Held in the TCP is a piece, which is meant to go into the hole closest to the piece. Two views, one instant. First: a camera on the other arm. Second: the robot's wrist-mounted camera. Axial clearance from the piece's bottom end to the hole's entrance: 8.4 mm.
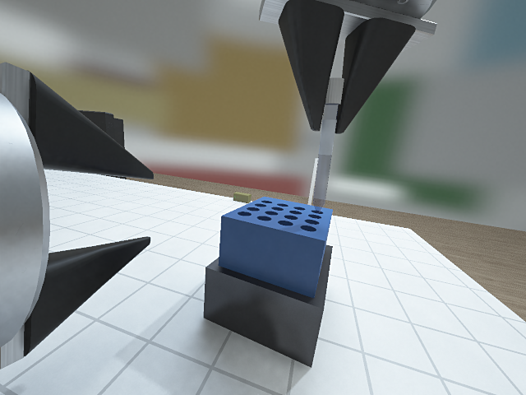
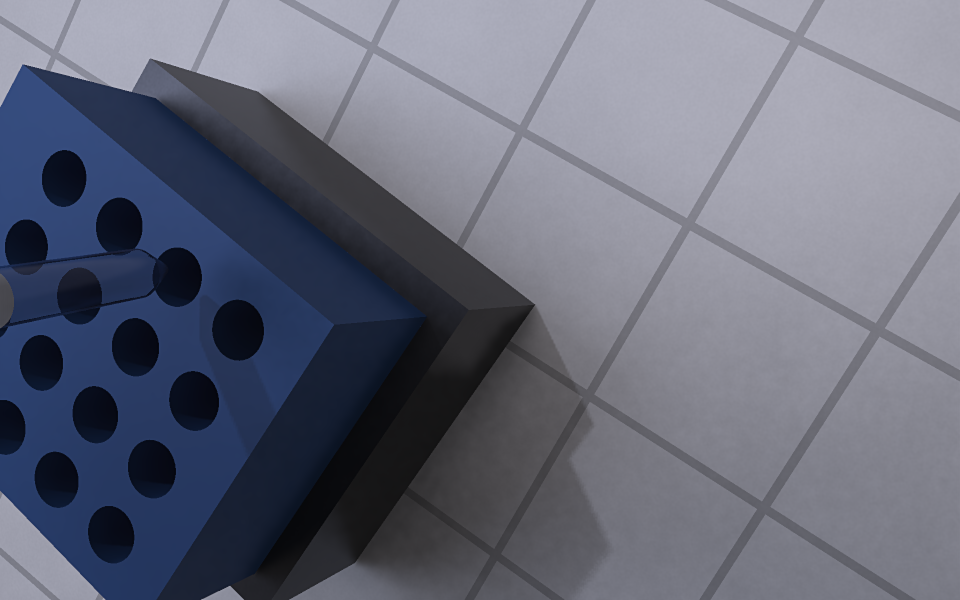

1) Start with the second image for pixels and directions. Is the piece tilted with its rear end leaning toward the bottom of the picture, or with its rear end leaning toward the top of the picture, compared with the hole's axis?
down

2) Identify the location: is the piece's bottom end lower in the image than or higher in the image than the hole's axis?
higher

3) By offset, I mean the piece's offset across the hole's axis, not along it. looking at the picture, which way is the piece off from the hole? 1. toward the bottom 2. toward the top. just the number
2

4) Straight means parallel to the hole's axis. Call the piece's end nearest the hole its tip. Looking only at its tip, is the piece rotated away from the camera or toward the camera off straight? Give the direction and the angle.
Away from the camera, 5°

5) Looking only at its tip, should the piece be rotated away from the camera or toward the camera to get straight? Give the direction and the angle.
Toward the camera, 5°

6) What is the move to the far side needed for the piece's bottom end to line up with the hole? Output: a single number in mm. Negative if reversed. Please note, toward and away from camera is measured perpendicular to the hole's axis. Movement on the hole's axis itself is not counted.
3.4

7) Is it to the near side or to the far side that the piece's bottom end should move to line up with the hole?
far side
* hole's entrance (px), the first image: [311, 221]
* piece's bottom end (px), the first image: [317, 212]
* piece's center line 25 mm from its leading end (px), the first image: [321, 179]
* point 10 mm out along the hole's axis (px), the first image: [314, 209]
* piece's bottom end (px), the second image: [163, 269]
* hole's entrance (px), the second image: [176, 277]
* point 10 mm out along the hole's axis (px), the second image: [140, 277]
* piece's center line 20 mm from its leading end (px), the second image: [89, 281]
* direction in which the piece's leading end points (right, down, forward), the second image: [0.28, -0.12, 0.95]
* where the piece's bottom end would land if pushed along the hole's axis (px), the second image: [192, 269]
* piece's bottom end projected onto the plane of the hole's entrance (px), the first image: [315, 223]
